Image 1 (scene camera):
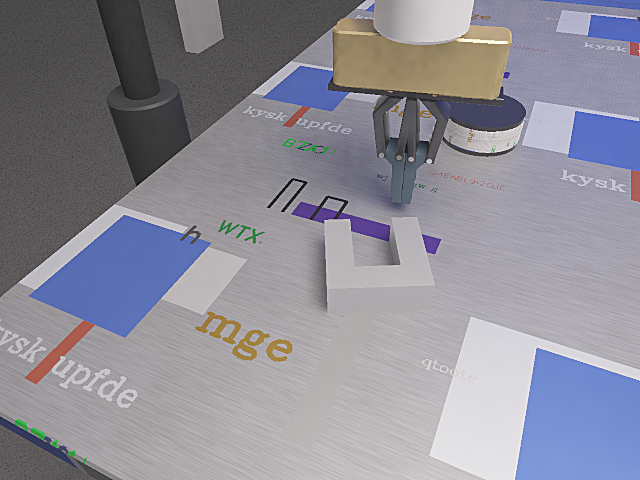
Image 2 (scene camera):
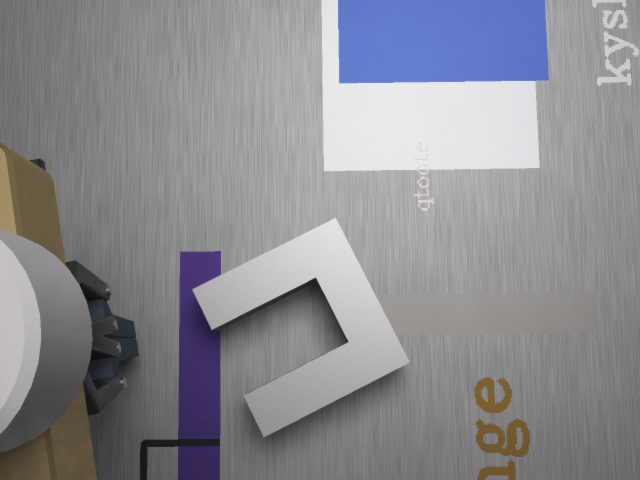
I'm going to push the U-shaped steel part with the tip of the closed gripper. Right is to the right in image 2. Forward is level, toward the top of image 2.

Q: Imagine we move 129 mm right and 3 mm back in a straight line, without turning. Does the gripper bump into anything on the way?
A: Yes
